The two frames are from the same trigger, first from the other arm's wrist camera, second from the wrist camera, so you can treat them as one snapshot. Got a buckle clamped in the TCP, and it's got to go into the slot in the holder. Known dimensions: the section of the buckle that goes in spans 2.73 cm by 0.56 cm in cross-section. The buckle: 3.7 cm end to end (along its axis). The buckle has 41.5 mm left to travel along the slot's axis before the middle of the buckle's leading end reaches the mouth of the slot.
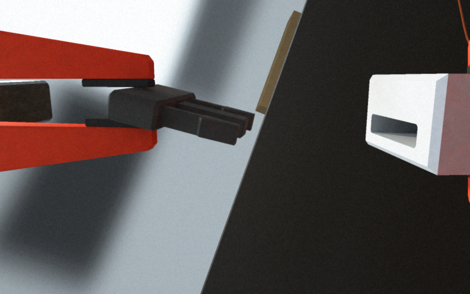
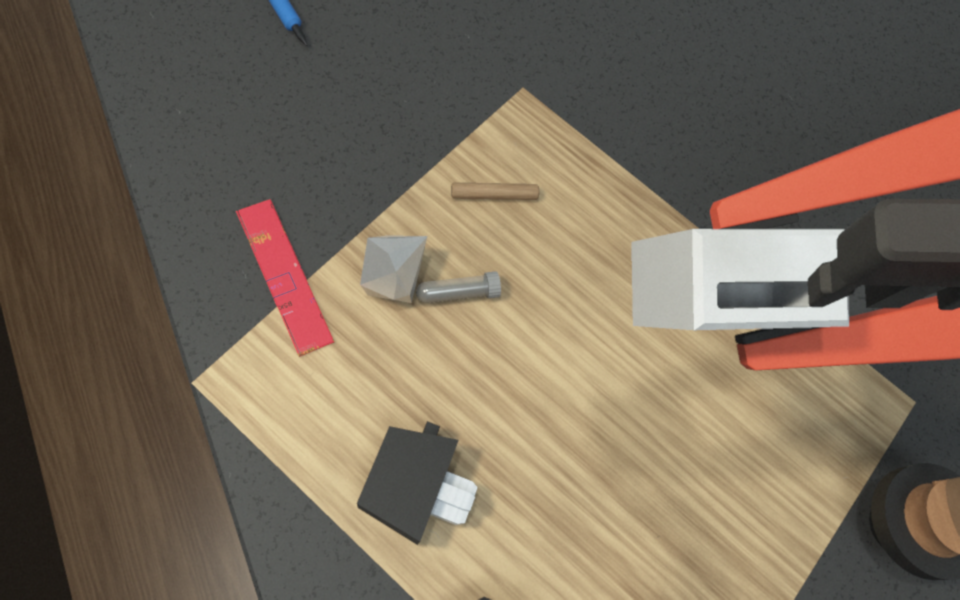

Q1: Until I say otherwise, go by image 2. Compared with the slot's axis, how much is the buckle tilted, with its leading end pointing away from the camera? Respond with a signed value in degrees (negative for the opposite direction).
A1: 15.8
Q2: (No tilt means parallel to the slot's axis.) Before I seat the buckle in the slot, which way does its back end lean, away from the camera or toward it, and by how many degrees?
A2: Toward the camera, by 15.8 degrees.
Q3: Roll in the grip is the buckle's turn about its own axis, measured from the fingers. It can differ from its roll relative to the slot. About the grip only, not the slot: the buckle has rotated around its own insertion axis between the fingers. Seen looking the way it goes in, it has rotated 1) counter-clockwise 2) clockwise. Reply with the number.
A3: 2
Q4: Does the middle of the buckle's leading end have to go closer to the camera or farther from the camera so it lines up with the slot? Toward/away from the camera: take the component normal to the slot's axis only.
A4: Farther
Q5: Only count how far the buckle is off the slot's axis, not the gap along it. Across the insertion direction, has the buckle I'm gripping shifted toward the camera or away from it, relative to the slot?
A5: It has shifted toward the camera.
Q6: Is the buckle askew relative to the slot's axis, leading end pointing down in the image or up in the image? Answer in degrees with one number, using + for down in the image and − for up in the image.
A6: 12.6
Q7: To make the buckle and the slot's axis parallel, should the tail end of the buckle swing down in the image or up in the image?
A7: Down
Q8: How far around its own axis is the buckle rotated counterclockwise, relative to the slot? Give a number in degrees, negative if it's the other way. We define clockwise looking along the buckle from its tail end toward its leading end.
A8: -4.1
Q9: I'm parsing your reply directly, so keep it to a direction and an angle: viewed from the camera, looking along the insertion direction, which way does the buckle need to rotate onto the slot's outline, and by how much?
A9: counterclockwise 4.1°
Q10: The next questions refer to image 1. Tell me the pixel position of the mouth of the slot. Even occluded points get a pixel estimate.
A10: (390, 128)
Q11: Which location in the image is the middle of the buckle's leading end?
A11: (245, 128)
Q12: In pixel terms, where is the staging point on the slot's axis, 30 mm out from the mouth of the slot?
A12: (287, 129)
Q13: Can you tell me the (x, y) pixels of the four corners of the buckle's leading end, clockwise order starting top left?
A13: (237, 126), (255, 113), (251, 129), (233, 145)
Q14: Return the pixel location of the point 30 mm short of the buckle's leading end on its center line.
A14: (153, 104)
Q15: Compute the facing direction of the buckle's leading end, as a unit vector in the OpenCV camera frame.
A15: [0.95, 0.26, -0.18]
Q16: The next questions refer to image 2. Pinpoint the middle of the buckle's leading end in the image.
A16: (880, 293)
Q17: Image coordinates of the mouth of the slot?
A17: (771, 294)
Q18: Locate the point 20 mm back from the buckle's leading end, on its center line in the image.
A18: (938, 263)
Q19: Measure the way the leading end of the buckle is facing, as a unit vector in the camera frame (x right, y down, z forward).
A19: [0.08, 0.22, 0.97]
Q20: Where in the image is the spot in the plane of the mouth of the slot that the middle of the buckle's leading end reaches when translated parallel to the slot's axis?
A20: (750, 296)
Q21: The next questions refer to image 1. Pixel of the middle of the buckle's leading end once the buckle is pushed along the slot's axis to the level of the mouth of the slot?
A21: (382, 127)
